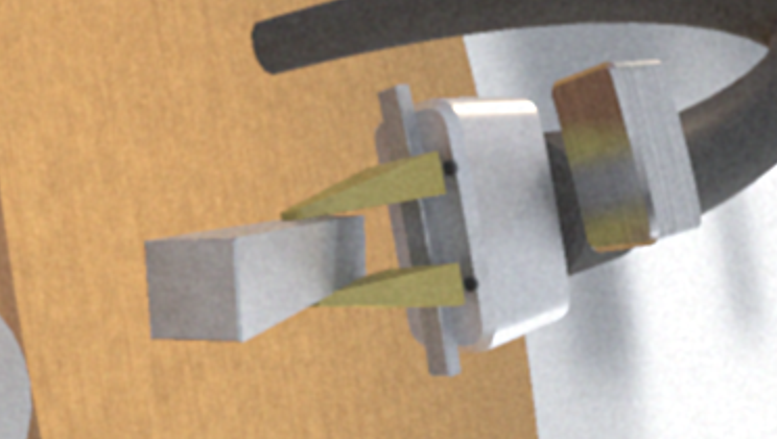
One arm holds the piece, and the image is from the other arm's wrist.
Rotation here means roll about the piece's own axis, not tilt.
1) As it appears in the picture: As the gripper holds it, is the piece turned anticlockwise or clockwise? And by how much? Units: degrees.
9° clockwise
